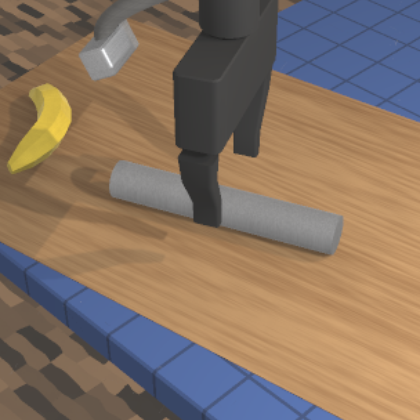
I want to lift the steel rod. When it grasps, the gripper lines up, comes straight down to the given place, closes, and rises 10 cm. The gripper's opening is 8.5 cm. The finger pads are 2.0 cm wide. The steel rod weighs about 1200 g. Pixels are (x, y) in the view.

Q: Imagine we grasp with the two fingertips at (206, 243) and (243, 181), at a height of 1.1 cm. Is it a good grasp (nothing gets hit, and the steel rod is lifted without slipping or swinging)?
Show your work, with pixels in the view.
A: Way in: clear.
The fingers overlap it by 2.1 cm from their tips.
Width at the pads: 3.1 cm
Once gripped, the pads press on it head-on.
Weight: about 1200 g
Center of mass: (224, 206), 0.2 cm horizontally from the middle of where it's gripped
The pads can hold that.
Answer: Yes
